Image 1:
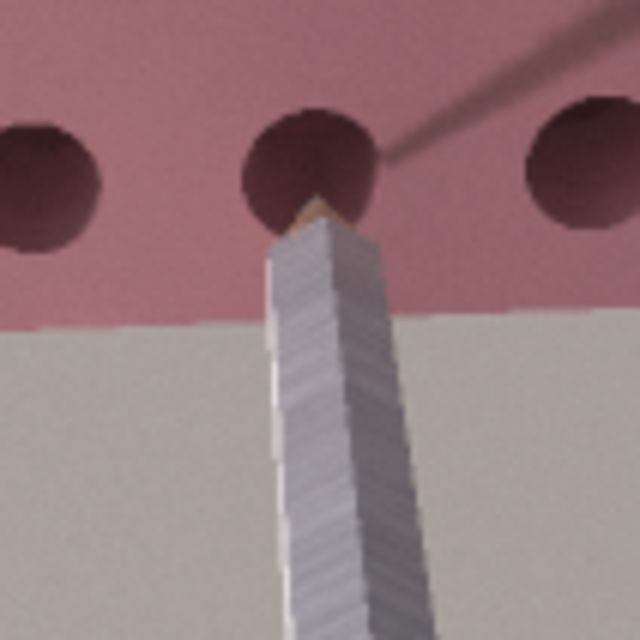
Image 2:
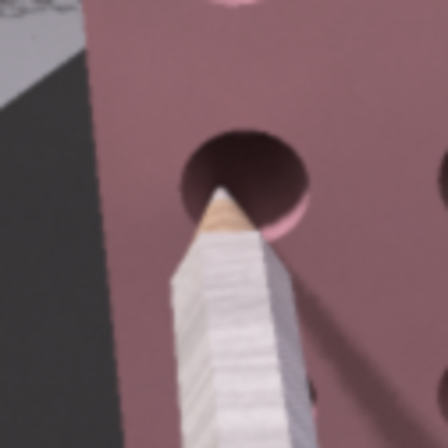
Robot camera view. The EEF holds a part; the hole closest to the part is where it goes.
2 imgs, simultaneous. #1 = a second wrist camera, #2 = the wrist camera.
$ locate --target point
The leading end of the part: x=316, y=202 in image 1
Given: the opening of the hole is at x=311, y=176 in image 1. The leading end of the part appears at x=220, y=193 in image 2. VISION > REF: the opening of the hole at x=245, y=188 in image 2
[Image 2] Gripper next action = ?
Tilt the part's back end 2.6° left, pivoting on its leading end. Move the part 0.0022 m right. Then slide it straight in.
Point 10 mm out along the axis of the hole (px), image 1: x=316, y=229
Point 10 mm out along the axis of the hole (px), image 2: x=247, y=242
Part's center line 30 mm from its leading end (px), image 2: x=242, y=374
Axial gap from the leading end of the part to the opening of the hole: 0.0002 m
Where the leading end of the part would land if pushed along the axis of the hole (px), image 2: x=220, y=193
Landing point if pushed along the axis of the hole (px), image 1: x=316, y=201

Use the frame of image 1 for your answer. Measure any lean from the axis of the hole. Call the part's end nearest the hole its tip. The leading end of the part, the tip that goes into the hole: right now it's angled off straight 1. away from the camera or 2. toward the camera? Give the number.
1
